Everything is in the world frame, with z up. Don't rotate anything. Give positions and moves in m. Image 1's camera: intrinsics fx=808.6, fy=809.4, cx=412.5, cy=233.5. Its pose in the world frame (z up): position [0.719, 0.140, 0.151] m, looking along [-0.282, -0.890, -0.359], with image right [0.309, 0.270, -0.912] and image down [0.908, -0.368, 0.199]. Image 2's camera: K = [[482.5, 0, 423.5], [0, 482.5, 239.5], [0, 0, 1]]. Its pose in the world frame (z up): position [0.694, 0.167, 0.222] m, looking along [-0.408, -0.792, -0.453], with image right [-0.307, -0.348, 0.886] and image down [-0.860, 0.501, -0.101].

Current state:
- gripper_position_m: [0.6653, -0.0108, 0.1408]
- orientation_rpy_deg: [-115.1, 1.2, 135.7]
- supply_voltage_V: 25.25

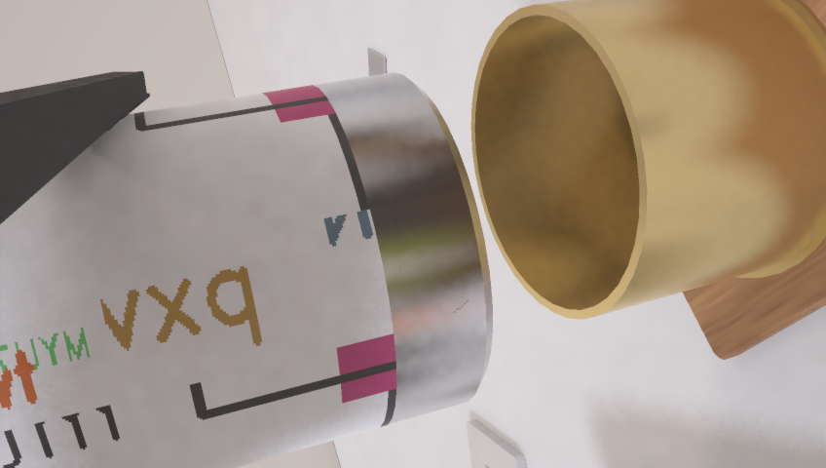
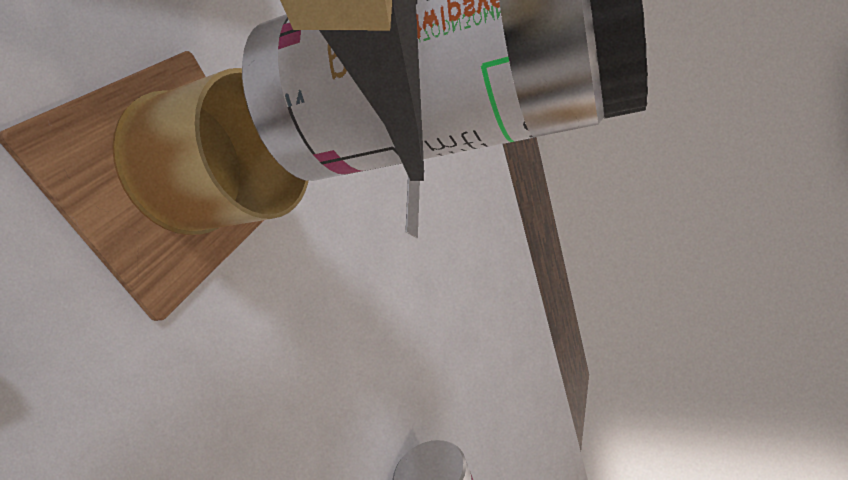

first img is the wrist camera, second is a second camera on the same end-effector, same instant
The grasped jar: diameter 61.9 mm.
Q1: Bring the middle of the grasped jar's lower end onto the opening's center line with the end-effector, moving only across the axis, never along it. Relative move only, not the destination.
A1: [-0.0138, -0.0118, 0.0000]
